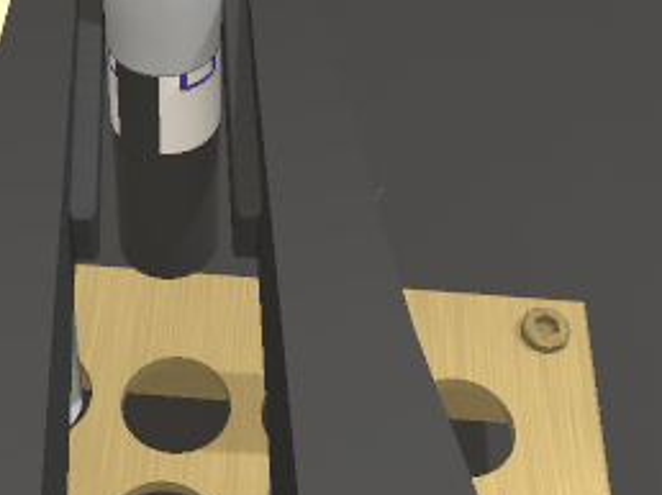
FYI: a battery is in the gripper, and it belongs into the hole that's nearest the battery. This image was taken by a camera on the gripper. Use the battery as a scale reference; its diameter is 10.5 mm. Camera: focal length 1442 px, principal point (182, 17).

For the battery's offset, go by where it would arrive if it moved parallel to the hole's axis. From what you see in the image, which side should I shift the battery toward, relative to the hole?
The right
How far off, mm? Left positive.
1 mm
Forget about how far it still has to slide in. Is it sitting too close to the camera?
No
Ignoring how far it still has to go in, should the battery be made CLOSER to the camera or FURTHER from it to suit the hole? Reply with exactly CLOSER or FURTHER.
CLOSER
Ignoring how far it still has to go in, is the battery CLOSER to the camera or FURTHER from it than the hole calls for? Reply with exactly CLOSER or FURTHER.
FURTHER
